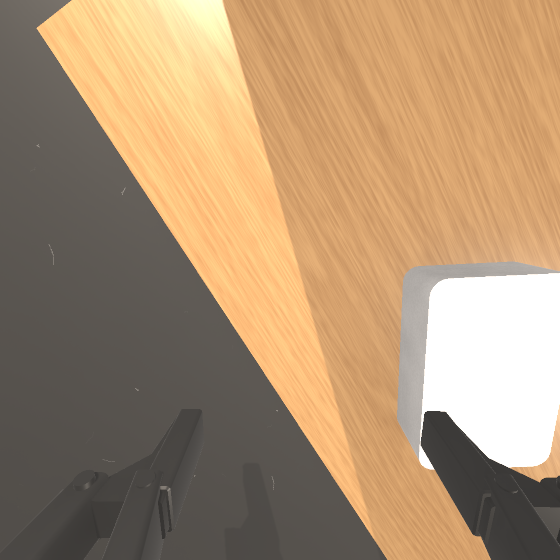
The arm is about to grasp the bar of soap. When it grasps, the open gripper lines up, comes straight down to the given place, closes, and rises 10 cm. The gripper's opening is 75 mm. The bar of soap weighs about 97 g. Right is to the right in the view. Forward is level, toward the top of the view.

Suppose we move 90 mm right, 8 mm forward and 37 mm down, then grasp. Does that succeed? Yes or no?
No
